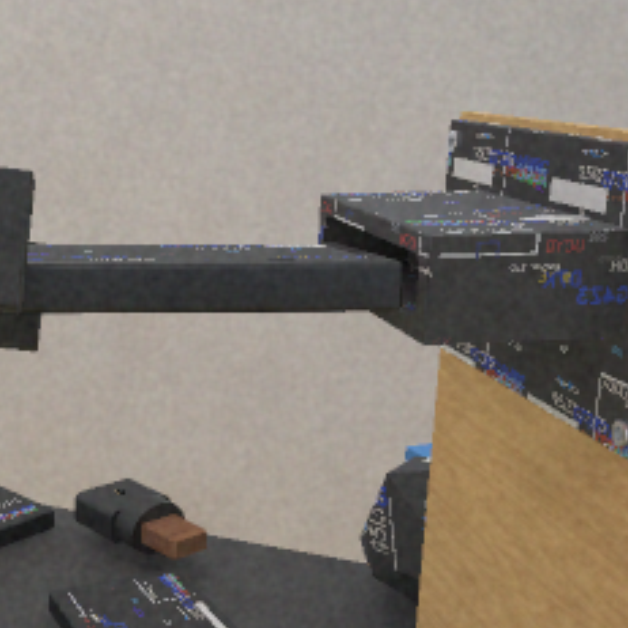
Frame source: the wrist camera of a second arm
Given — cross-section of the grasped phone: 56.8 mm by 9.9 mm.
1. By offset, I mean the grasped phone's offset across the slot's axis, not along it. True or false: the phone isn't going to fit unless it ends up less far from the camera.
False

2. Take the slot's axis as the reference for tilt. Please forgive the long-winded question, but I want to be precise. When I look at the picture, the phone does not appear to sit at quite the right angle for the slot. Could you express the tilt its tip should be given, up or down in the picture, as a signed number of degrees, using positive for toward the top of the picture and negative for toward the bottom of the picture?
+1.6°

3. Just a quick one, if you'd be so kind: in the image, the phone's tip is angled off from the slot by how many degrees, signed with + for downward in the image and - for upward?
+1.6°

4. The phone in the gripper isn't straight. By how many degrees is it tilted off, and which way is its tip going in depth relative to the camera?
6.6°, tip toward the camera

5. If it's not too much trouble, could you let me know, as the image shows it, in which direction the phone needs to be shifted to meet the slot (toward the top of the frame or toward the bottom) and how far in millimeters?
Toward the top of the frame, 3.0 mm

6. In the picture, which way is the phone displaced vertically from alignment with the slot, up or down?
Down

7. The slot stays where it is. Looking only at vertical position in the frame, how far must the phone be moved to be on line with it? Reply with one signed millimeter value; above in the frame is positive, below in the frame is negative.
+3.0 mm
